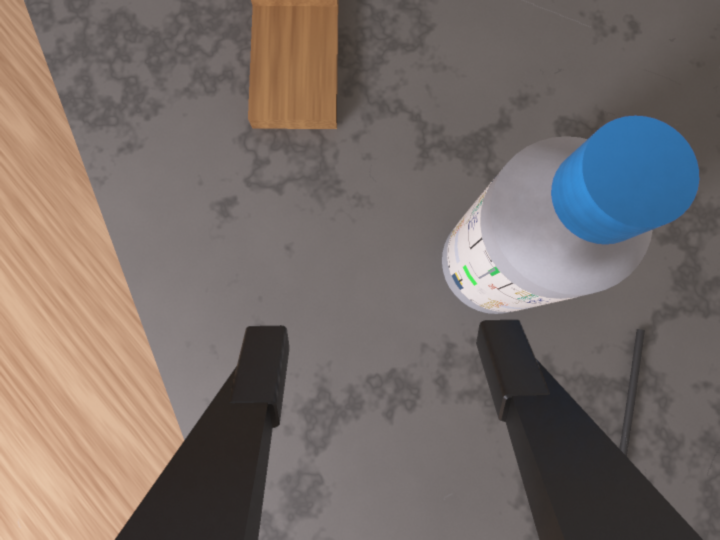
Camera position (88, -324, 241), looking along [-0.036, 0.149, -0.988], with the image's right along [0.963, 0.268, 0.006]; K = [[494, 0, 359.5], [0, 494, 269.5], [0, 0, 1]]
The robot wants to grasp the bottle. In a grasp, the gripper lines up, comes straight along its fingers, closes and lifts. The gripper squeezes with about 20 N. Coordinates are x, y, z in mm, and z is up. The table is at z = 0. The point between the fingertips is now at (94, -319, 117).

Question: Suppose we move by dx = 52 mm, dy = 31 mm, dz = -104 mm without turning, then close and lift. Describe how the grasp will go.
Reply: A finger catches its edge, and pushes it aside.
